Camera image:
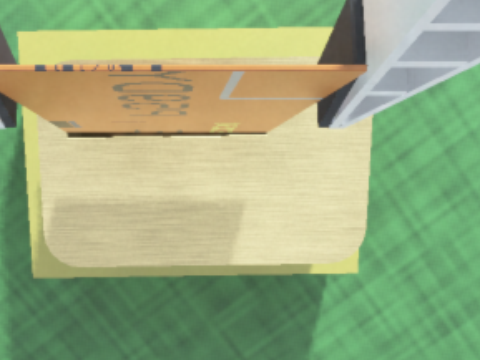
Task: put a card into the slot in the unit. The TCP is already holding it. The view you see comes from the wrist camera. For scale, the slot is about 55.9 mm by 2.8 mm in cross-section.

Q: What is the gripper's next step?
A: Swing the card's rear end 5.3° toward the bottom of the picture, pivoting on its tip. Then slide it straight in.
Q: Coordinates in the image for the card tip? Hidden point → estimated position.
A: x=167, y=130
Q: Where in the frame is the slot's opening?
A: x=166, y=131
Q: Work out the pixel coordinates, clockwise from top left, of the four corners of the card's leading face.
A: x=70, y=128, x=263, y=128, x=263, y=132, x=70, y=132
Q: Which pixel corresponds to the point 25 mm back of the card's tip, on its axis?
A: x=167, y=119
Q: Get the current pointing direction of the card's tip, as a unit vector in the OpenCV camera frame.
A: [0.00, -0.14, 0.99]
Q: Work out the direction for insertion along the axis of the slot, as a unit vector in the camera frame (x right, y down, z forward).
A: [-0.01, -0.23, 0.97]
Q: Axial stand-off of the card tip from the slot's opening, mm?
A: Unclear when looking along the axis: about 4 to 24 mm. A look from the side would help.
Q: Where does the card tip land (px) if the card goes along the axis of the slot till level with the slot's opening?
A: x=166, y=130
